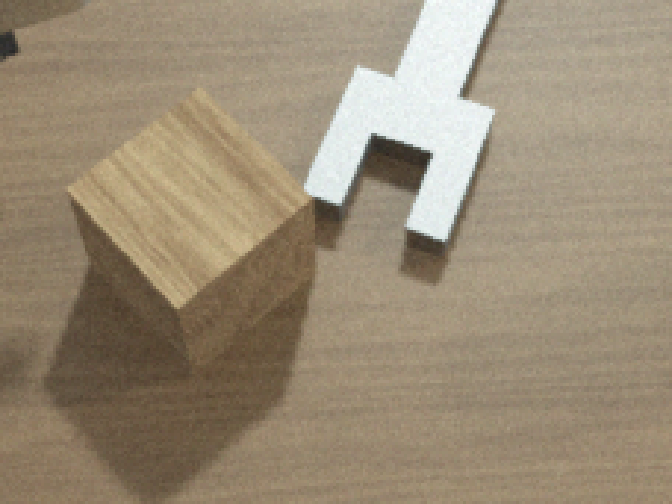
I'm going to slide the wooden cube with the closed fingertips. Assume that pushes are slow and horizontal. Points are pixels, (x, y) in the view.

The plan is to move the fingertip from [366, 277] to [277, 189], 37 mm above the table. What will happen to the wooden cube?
It slides, and turns counterclockwise by about 25° (seen from above).
